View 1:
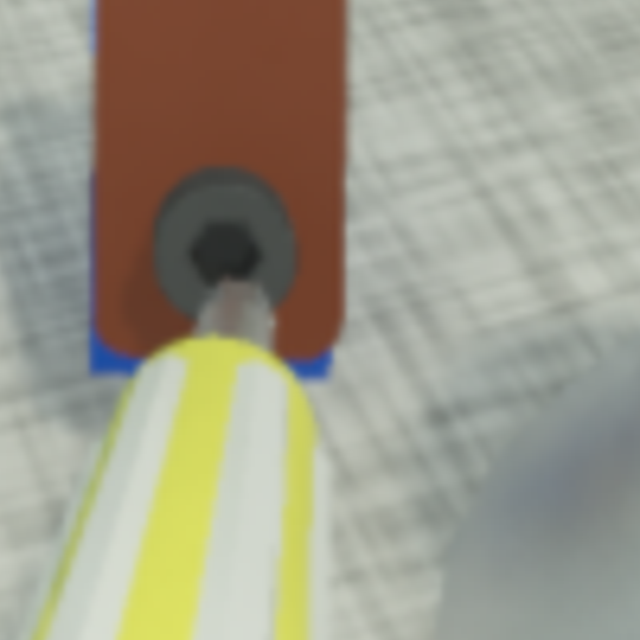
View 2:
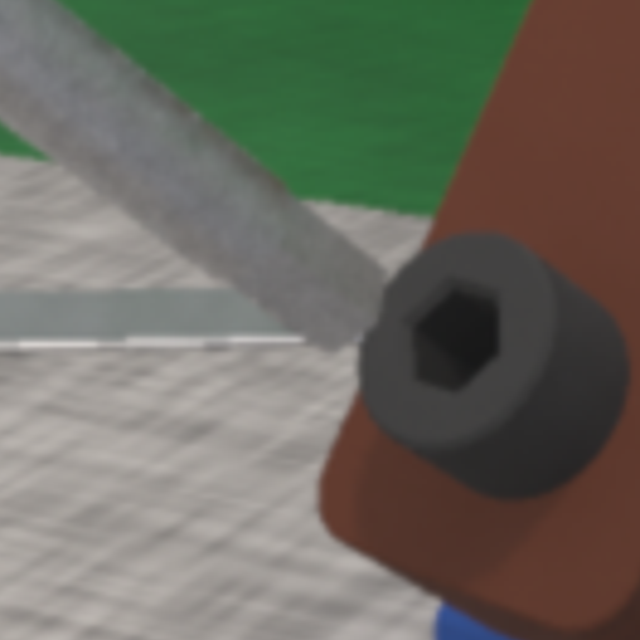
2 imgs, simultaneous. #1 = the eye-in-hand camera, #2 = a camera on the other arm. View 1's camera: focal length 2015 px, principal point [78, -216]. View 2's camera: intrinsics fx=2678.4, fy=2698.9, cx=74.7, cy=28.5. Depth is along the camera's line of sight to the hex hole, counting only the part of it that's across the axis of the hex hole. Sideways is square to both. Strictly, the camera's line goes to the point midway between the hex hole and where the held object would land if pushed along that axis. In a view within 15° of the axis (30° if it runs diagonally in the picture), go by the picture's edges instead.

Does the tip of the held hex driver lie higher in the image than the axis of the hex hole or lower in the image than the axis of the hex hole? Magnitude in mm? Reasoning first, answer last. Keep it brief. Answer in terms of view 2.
Leading end at [346, 307], hex hole at [450, 336]
Gap along the axis ≈ 10.9 mm
Pushed straight in, it lands at [445, 374]
Its miss has a component of 33.7 px toward the bottom of the picture
Scale that way ≈ 15.9 px/mm
Offset = 33.7 / 15.9 = 2.1 mm
Answer: 2.1 mm lower
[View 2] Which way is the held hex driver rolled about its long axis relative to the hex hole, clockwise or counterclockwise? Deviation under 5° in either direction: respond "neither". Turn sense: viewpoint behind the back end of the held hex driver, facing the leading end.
clockwise
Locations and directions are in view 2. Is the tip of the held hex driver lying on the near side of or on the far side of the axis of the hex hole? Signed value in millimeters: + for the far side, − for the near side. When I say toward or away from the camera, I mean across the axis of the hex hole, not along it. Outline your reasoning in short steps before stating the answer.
View 2: leading end at [346, 307], hex hole at [450, 336]
View 1: leading end at [238, 312], hex hole at [225, 257]
Let g be the gap along the axis, d the offset away from view 2's camera, and s the offset downward in view 2
s ≈ 2.1 mm
In view 2 it looks 6.1 mm out along the axis: 0.66 g + 0.76 d - 0.01 s = 6.1
In view 1 it looks 0.5 mm across the axis (right is positive): -0.93 d - 0.36 s = 0.5
Solving: g = 10.8 mm, d = -1.4 mm
Answer: -1.4
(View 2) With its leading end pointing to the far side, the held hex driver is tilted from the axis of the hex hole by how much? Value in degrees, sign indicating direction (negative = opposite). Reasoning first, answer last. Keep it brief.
If it were straight, the held hex driver would be seen about 43° from end-on
It's seen about 49° from end-on
Its back end leans 49 - 43 = 6° to the far side, so its leading end points to the near side
Answer: -6
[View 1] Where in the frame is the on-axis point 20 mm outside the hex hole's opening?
[232, 315]
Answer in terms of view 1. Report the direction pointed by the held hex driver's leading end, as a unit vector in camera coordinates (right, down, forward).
[0.12, 0.03, 0.99]
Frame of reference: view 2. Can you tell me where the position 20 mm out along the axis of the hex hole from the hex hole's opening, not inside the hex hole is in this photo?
[264, 206]
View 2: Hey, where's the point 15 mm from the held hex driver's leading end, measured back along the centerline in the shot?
[189, 185]
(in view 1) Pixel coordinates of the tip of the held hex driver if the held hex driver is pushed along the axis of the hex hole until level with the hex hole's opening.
[233, 280]
